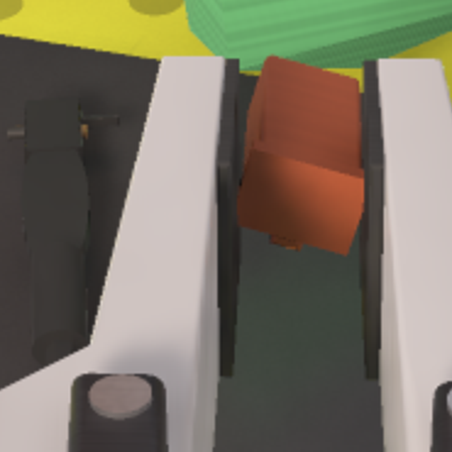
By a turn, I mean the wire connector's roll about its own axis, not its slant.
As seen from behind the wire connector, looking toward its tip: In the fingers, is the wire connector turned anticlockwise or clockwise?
clockwise
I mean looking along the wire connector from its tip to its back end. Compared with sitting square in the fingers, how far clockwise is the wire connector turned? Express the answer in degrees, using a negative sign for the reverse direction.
-16
